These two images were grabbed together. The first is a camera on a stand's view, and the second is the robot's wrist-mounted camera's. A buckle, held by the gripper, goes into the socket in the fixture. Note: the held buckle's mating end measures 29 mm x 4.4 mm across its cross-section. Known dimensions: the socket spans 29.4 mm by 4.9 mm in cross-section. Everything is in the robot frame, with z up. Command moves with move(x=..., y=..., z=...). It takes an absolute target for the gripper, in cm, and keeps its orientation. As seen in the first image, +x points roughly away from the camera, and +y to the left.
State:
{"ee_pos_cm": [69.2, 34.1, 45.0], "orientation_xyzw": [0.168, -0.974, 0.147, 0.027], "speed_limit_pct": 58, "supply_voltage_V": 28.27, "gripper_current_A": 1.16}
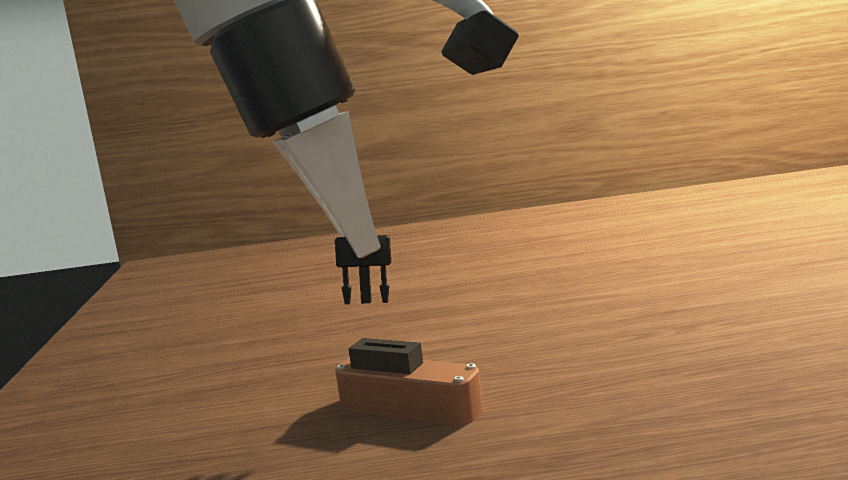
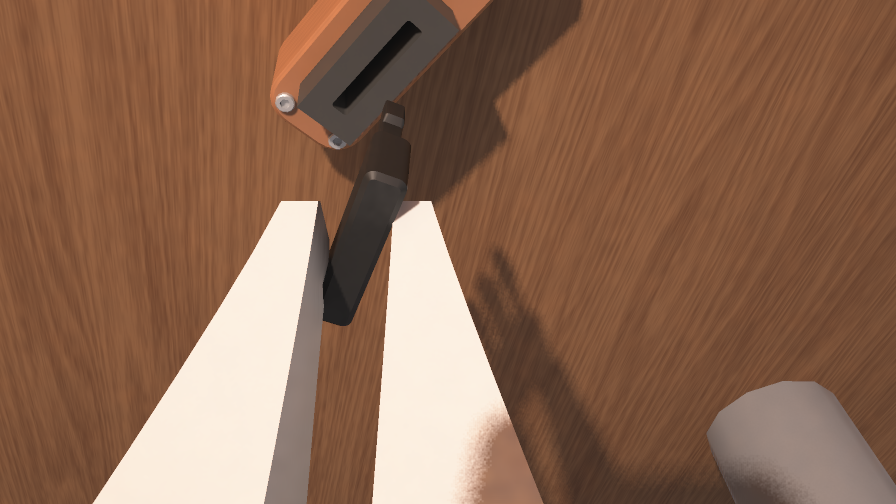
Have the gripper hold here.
move(x=69.2, y=34.1, z=45.0)
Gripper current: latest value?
1.16 A
